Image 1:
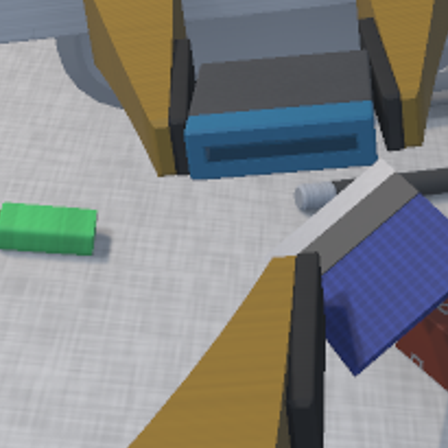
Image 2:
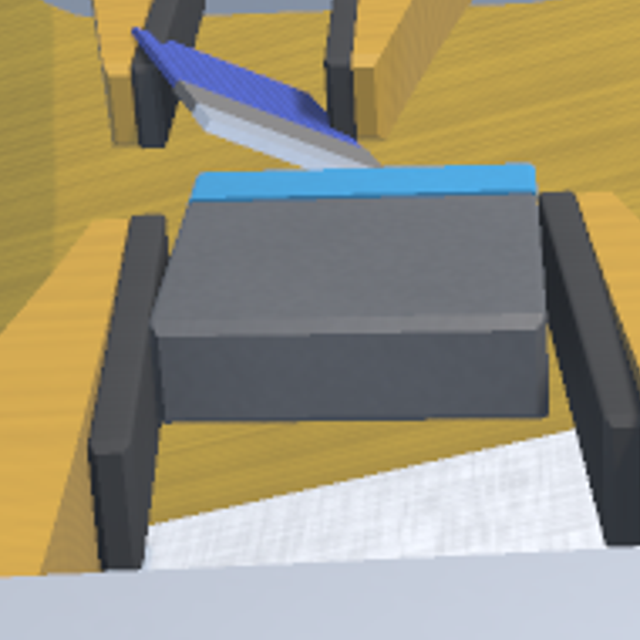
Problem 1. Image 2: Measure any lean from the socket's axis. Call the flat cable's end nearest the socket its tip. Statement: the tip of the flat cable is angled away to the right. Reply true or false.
true
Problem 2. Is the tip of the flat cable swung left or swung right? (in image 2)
It's swung right.
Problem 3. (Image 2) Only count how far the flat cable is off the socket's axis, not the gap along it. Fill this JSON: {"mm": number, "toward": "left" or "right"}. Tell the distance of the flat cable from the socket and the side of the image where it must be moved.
{"mm": 4.6, "toward": "right"}
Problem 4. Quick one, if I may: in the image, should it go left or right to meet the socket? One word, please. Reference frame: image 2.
right
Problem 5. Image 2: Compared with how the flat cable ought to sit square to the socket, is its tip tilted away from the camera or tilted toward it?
Toward it
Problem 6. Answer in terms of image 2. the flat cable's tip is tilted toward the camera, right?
yes
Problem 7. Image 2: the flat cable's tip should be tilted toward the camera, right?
no
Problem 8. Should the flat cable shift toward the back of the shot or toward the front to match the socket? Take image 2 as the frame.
Toward the front
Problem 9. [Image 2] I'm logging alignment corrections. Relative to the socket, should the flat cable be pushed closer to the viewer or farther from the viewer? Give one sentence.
It should be pushed closer to the viewer.
